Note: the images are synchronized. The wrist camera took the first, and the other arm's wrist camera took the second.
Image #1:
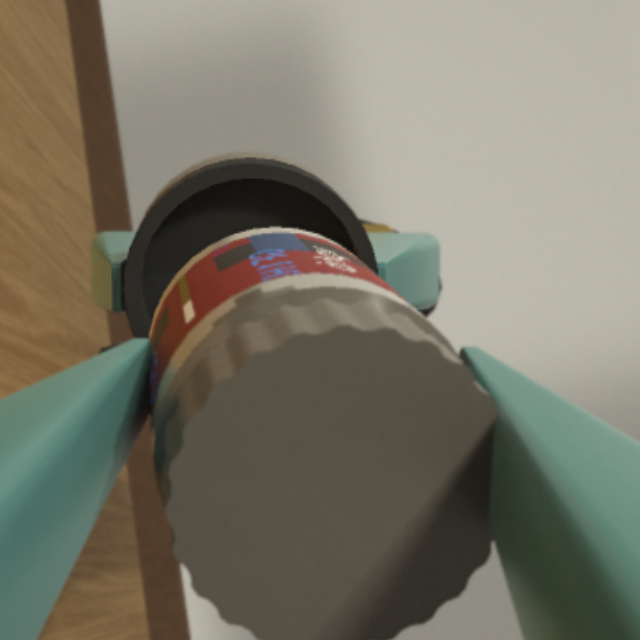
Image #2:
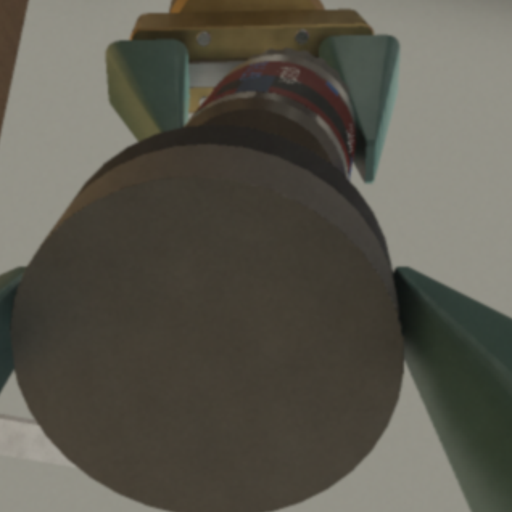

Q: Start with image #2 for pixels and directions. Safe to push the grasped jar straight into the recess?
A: Not yet. Swing the grasped jar's tail end 4° left, pivoting on its leading end. Then push it straight in.
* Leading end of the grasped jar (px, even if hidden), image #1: (272, 346)
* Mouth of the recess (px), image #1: (253, 290)
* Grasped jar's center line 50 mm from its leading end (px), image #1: (328, 462)
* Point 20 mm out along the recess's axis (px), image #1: (256, 313)
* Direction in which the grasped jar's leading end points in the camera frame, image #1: [-0.19, -0.25, 0.95]
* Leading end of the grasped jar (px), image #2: (252, 190)
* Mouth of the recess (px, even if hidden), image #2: (221, 286)
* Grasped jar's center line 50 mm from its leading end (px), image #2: (281, 127)
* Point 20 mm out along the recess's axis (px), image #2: (233, 238)
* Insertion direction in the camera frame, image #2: [-0.09, 0.41, -0.91]
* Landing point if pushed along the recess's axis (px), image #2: (230, 299)
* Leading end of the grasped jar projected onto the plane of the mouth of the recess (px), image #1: (259, 280)
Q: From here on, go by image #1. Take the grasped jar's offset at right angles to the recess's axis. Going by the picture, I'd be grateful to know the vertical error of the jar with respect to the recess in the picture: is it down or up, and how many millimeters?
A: Up, 2.4 mm
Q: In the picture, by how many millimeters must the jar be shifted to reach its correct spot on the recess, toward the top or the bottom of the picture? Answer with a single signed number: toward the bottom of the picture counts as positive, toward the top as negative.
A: +2.4 mm
